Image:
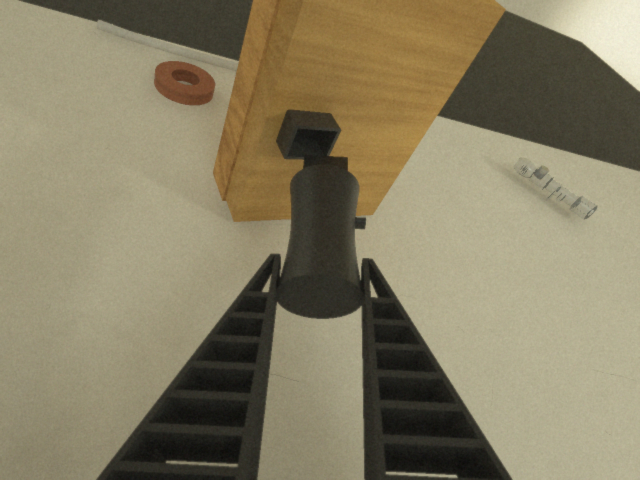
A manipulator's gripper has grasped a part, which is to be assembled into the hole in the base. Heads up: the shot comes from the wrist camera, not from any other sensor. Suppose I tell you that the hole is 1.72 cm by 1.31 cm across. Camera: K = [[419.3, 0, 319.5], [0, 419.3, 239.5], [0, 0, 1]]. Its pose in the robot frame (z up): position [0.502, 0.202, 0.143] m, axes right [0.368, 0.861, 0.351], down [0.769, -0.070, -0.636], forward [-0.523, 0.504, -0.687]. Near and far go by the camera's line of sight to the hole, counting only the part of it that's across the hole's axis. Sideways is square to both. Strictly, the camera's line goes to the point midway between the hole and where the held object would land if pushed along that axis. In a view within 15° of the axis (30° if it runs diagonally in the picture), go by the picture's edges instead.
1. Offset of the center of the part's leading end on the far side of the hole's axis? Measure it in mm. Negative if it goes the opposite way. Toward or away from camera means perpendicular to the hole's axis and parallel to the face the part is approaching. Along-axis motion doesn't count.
4.2
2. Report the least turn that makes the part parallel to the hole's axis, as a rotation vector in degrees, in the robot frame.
[0, -1, 25]
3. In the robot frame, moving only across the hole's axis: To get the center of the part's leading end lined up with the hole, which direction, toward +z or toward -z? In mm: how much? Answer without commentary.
+z, 3.1 mm
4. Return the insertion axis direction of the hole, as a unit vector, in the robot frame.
[-1.00, 0.00, 0.00]
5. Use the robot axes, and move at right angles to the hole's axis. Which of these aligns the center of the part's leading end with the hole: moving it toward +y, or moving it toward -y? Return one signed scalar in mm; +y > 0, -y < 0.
-2.7
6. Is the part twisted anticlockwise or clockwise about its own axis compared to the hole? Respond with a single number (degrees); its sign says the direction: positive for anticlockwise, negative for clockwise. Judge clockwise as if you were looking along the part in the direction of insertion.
19
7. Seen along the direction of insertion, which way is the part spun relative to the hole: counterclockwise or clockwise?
It's spun counterclockwise.
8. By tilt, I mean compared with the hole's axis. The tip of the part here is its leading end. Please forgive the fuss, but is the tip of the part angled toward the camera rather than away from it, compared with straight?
No
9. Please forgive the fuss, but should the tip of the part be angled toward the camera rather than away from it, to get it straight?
Yes
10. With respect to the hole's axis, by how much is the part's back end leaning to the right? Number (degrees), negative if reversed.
-19
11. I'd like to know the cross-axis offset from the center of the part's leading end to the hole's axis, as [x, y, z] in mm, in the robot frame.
[0.0, -2.7, 3.1]
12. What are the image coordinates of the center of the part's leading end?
(325, 168)
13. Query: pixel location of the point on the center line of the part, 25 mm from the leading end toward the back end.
(323, 213)
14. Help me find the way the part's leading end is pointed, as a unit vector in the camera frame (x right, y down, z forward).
[0.04, -0.73, 0.68]
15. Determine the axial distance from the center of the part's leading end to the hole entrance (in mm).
10.1 mm
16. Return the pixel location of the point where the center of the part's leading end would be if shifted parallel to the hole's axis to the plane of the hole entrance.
(315, 150)
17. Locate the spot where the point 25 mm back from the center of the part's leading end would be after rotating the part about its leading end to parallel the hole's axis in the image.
(352, 217)
